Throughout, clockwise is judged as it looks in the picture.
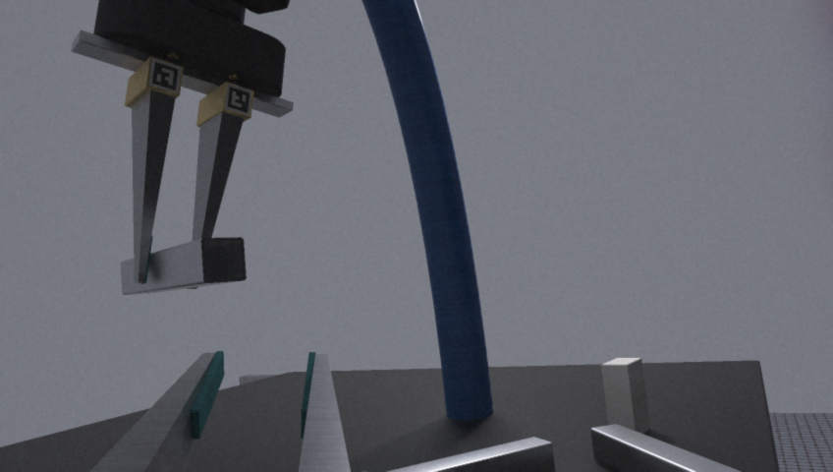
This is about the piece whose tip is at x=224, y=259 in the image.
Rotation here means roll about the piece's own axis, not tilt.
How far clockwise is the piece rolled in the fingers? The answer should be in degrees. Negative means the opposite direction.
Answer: -10
